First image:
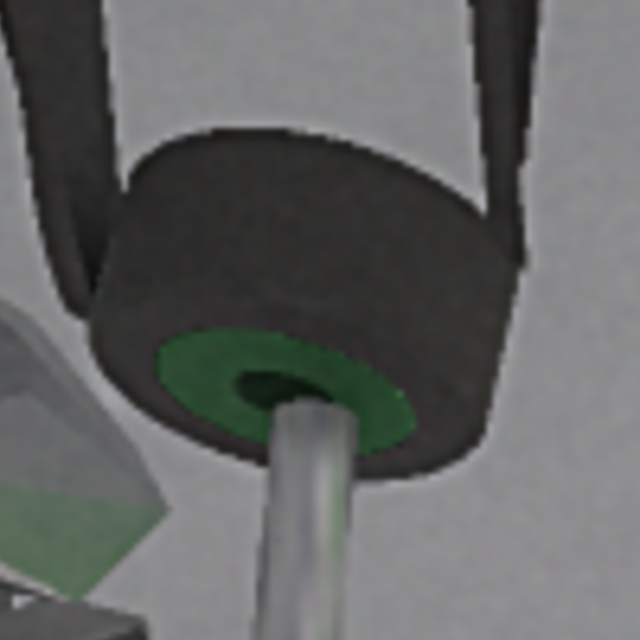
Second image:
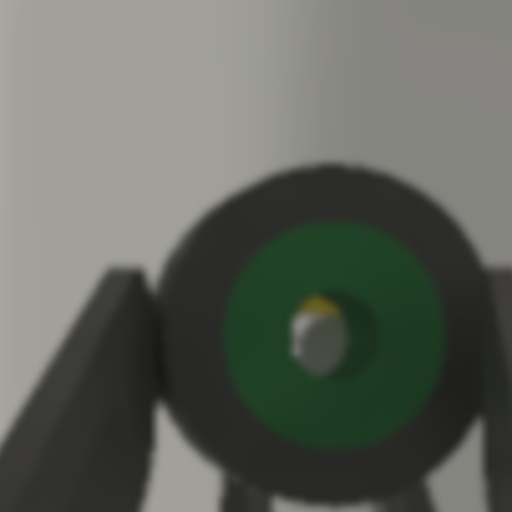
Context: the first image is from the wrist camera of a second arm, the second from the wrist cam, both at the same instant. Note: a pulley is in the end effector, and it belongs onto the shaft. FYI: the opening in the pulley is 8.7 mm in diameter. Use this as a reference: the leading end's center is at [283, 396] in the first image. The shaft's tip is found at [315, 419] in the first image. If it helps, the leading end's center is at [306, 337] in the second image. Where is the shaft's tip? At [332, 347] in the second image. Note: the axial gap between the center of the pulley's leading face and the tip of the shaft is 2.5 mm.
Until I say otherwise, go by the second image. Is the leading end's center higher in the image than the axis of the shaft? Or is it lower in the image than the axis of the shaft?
Higher
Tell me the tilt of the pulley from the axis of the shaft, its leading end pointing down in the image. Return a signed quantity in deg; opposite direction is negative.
1
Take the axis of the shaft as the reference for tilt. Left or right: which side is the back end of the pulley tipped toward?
Right
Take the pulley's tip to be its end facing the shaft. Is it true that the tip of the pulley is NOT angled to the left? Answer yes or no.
no
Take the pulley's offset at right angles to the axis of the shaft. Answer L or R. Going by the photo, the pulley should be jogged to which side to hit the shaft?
R
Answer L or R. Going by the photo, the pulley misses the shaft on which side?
L
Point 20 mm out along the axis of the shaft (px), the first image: [333, 194]
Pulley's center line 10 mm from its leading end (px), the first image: [310, 286]
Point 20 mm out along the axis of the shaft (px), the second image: [350, 351]
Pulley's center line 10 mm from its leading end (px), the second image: [328, 336]
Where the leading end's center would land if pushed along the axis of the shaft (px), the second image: [304, 337]
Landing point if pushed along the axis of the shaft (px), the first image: [281, 424]
